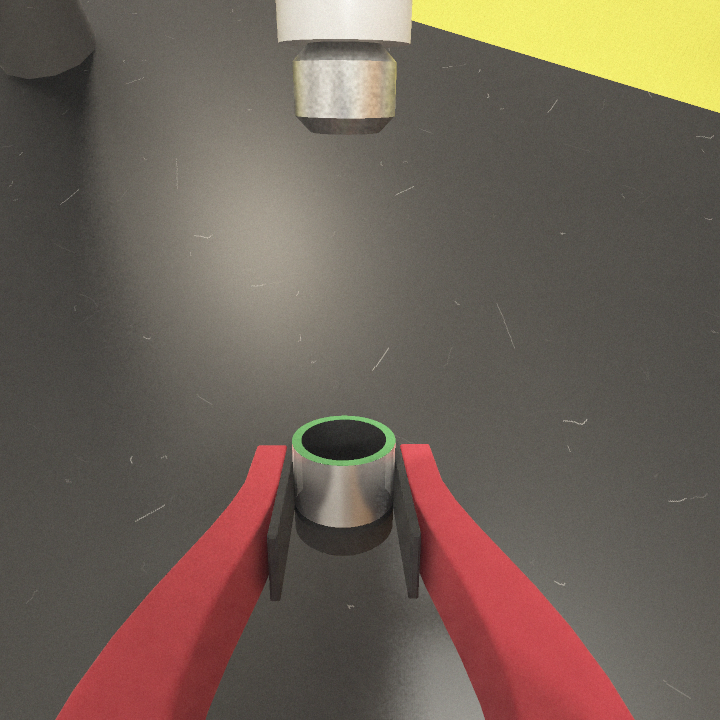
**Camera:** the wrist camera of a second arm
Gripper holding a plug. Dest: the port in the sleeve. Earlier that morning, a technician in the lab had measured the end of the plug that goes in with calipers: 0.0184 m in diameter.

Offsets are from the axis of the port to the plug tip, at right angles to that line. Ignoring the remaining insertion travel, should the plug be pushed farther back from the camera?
No.

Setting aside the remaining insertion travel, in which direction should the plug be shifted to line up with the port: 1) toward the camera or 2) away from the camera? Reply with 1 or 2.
1

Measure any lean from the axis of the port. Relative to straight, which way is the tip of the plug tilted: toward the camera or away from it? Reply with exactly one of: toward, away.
away
